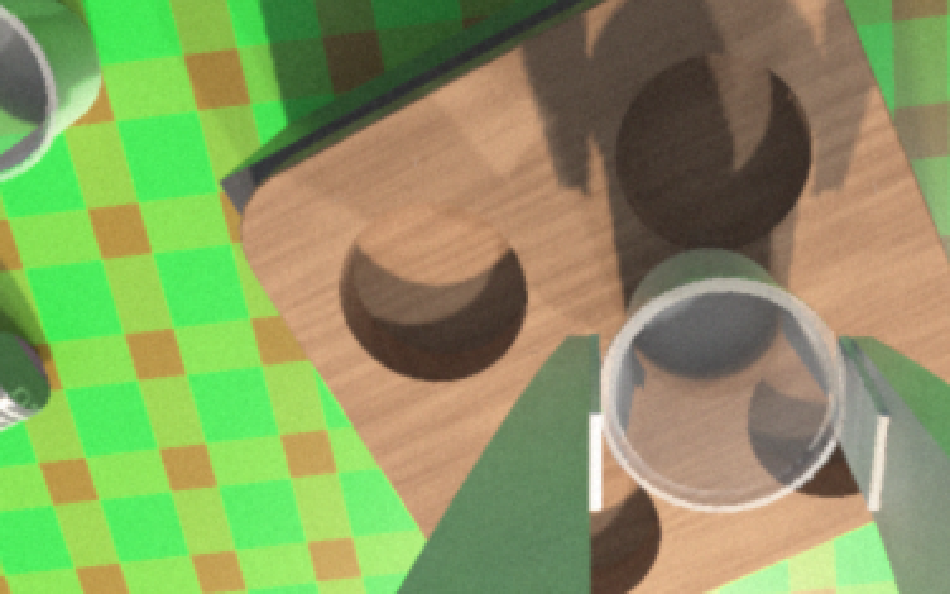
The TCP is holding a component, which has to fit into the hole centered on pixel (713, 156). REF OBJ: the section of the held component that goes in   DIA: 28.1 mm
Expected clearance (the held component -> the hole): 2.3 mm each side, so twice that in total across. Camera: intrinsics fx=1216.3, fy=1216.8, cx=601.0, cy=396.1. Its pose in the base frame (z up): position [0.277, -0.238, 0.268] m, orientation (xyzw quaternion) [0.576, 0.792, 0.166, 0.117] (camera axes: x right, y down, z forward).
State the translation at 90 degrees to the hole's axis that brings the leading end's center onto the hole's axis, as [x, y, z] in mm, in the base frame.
[-27.9, -8.7, 0.0]

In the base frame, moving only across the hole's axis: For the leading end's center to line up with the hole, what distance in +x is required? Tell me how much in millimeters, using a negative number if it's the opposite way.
-27.9

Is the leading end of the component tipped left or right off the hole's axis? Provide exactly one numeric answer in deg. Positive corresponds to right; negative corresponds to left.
0

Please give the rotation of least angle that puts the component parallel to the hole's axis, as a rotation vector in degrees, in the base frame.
[-2, 2, 0]

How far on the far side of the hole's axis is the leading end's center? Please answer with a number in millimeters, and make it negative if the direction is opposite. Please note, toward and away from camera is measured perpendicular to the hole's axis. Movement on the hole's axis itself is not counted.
27.6

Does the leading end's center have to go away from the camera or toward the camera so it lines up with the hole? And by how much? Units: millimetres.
toward, 27.6 mm

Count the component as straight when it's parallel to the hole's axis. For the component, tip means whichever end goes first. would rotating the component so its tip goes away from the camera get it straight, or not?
no

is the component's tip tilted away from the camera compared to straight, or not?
yes

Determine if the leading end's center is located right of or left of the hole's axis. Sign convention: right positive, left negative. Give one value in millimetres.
-9.6

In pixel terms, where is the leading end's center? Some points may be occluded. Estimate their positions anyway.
x=706, y=327

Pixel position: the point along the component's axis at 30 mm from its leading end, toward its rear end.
x=720, y=388

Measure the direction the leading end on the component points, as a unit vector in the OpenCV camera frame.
[0.01, -0.36, 0.93]

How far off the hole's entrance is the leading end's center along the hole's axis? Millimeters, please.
Unclear from nearly end-on: roughly 0 to 9 mm. A side view would help.

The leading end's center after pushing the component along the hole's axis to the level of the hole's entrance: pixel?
x=705, y=322

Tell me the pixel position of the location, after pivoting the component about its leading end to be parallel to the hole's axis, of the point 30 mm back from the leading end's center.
x=723, y=396
